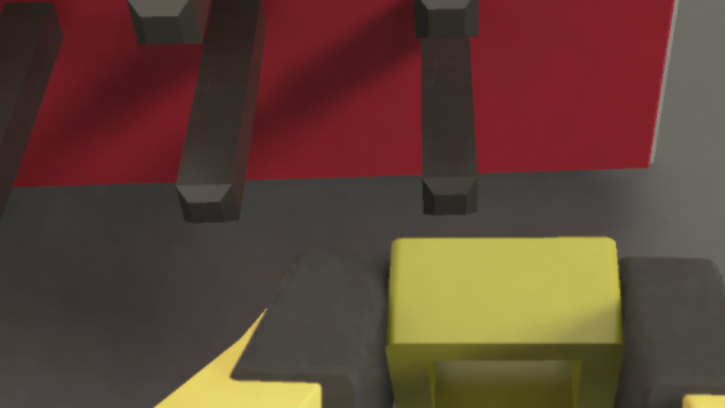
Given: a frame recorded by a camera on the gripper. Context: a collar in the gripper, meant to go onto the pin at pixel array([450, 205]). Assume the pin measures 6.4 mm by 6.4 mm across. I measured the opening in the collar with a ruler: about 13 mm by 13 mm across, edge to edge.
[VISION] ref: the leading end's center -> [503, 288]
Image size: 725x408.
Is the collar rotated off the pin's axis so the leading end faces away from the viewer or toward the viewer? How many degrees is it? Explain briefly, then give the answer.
Leading end at [503, 288]
10 mm back along its center line: [504, 392]
If it were straight, that would be at [509, 384]
The difference has a component of 8.7 px away from the viewer
At about 6.11 px/mm, that's 8.7 / 6.11 = 1.4 mm
Its back end leans asin(1.4 / 10) = 8° that way, so its leading end points toward the viewer
=> Toward, 8°

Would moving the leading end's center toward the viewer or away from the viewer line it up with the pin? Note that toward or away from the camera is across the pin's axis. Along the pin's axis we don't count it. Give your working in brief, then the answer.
Leading end at [503, 288], pin at [450, 205]
Gap along the axis ≈ 21.0 mm
Pushed straight on, it lands at [491, 125]
Its miss has a component of 77.0 px toward the viewer
Scale that way ≈ 5.98 px/mm
Offset = 77.0 / 5.98 = 12.9 mm
=> Away

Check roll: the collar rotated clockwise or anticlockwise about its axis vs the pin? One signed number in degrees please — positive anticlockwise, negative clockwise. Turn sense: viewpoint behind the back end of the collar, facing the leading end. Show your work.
Across its leading end, its midline runs from [398, 289] to [608, 288]
Matched to the pin, that would run from [398, 288] to [607, 289]
So it's rolled about 1° anticlockwise
=> 1

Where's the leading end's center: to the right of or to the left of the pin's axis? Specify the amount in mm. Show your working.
Leading end at [503, 288], pin at [450, 205]
Gap along the axis ≈ 21.0 mm
Pushed straight on, it lands at [491, 125]
Its miss has a component of 44.9 px to the right
Scale that way ≈ 8.96 px/mm
Offset = 44.9 / 8.96 = 5.0 mm
=> Right, 5.0 mm

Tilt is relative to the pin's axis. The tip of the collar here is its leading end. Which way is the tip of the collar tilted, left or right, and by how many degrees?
Right, 3 degrees

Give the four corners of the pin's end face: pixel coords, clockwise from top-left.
[434, 195], [465, 194], [466, 214], [435, 215]

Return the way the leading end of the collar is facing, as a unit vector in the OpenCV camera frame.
[0.01, -0.76, 0.65]

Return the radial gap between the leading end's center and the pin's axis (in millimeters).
13.8 mm
